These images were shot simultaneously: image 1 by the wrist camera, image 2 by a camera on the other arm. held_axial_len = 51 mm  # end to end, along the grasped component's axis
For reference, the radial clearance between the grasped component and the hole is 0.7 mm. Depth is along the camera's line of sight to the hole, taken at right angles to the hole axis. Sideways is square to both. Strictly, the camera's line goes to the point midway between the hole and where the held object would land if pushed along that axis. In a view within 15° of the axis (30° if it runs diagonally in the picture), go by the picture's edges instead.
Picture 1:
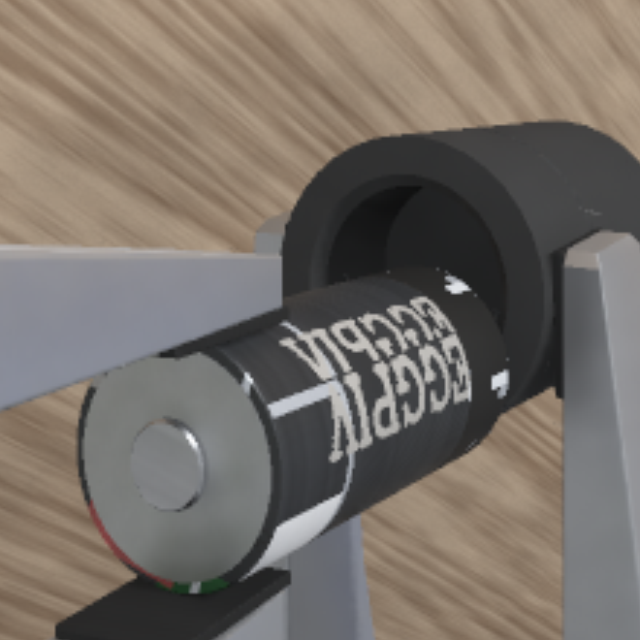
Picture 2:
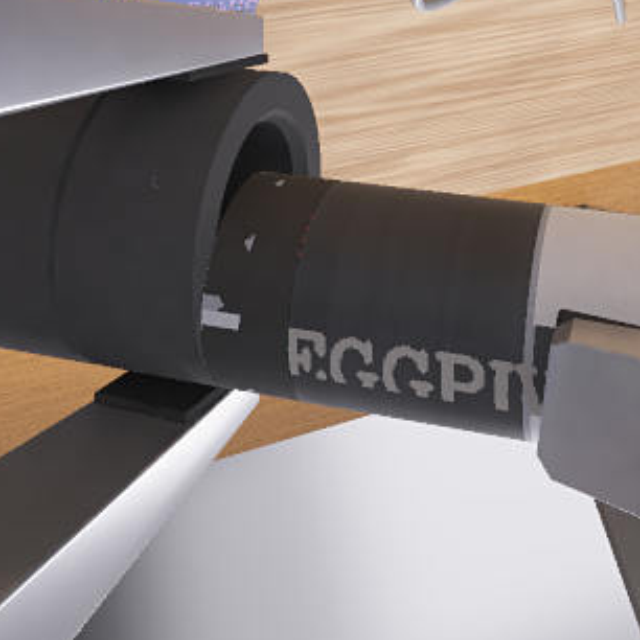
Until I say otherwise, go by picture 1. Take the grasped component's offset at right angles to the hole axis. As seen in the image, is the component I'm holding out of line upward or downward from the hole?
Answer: downward
